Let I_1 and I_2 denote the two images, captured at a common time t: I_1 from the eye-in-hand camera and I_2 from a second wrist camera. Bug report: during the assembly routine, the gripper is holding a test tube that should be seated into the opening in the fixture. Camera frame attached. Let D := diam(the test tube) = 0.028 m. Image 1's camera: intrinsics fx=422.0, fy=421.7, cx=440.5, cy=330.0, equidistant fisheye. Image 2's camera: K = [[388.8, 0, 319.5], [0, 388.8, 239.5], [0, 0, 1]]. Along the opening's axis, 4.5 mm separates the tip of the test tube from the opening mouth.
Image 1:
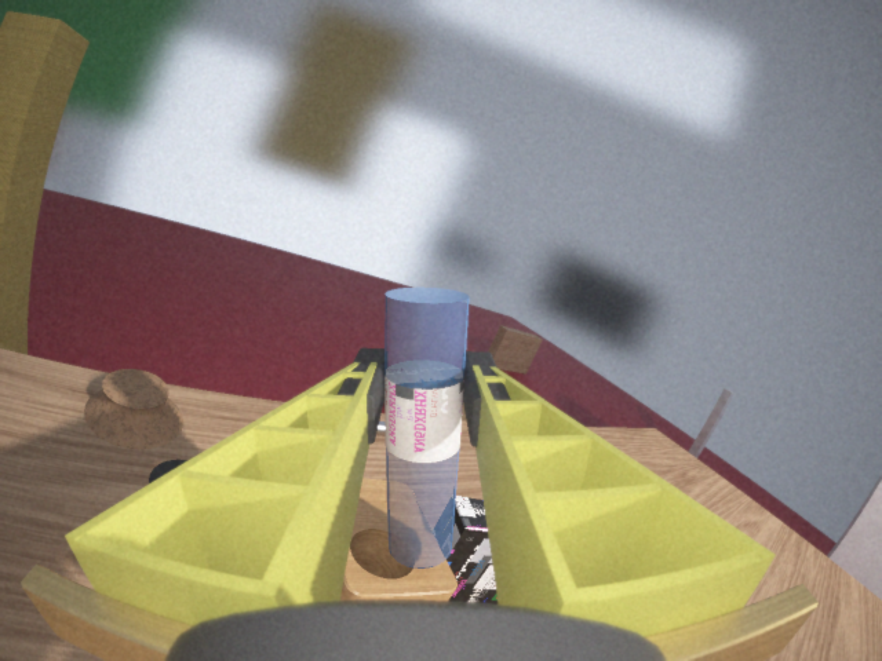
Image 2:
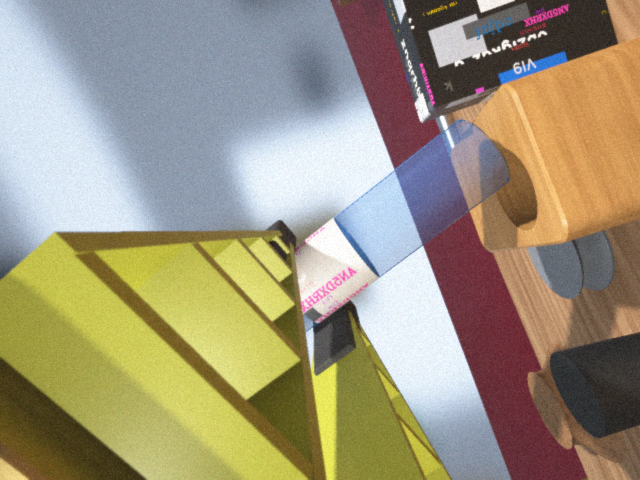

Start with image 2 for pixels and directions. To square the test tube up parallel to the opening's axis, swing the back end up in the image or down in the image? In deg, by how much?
20° up
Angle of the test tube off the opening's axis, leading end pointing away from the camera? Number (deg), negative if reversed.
-5
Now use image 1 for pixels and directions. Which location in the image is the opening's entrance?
(382, 552)
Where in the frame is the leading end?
(420, 547)
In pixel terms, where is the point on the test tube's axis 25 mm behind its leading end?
(421, 505)
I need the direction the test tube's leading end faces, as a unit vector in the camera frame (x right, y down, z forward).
[-0.04, 0.96, 0.27]
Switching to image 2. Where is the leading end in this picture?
(483, 150)
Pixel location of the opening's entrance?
(512, 190)
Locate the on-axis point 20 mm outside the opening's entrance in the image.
(456, 208)
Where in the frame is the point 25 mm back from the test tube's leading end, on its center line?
(425, 194)
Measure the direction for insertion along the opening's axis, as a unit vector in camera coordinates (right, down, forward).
[0.95, -0.31, -0.07]
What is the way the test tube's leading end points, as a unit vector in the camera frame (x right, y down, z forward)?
[0.78, -0.61, -0.15]
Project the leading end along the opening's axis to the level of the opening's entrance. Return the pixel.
(496, 145)
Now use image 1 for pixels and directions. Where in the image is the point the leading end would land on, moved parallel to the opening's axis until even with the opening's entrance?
(416, 553)
